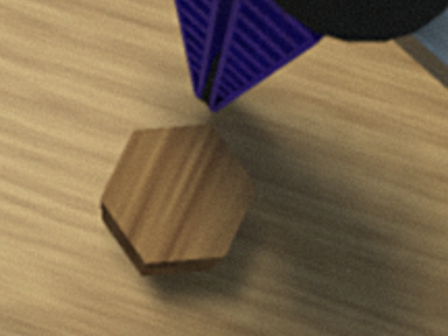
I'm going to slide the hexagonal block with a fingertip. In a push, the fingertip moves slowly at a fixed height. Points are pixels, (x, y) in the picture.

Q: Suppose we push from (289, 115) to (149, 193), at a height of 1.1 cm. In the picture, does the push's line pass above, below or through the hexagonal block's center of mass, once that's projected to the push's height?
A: Above it

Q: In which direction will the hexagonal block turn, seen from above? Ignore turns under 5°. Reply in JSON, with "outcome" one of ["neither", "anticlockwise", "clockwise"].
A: {"outcome": "anticlockwise"}
